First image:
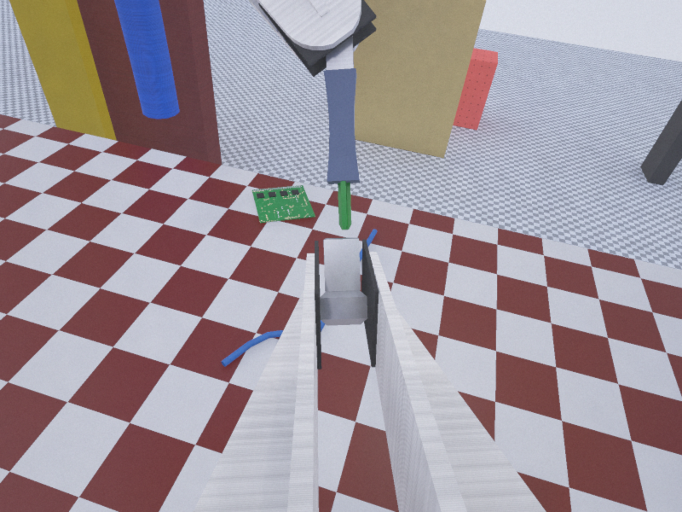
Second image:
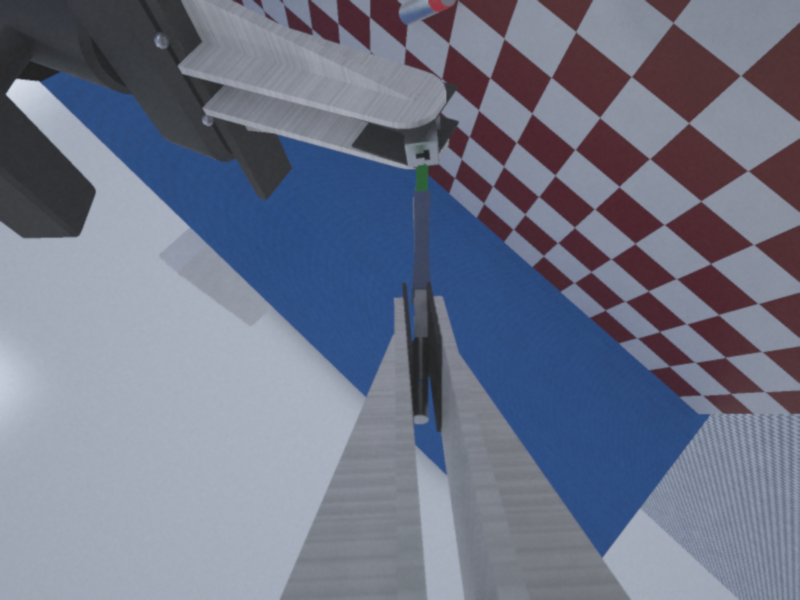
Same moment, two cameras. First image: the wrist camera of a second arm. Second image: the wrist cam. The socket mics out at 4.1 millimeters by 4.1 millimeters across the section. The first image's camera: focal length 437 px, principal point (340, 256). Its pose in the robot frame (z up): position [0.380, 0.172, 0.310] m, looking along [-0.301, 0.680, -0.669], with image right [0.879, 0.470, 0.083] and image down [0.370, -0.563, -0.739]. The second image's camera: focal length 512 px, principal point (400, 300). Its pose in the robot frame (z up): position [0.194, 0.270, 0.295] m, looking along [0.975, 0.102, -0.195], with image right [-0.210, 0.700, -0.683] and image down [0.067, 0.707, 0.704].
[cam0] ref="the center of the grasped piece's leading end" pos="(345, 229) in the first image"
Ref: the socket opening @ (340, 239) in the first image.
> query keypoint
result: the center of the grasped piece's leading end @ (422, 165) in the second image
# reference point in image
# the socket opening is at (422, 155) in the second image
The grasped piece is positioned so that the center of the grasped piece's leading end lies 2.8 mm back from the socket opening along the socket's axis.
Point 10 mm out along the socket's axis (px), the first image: (339, 205)
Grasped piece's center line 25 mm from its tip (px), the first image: (342, 142)
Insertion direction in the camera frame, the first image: [0.03, 1.00, -0.08]
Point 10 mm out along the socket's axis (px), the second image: (424, 180)
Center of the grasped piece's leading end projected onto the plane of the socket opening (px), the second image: (421, 158)
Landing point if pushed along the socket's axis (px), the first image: (345, 239)

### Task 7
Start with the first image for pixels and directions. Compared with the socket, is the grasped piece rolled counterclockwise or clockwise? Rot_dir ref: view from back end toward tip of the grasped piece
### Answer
Clockwise

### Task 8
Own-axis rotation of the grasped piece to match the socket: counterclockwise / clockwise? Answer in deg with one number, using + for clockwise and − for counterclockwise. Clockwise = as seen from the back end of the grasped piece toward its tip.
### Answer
-8

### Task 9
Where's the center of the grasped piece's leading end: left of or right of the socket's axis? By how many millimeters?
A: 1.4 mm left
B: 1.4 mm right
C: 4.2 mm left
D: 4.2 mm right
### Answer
B

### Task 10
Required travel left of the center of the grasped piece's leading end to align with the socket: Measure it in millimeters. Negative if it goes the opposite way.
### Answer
+1.4

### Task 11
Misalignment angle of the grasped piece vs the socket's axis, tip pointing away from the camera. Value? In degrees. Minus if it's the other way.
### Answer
+4

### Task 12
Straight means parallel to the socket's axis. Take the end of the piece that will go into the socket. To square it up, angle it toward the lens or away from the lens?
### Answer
Toward the lens
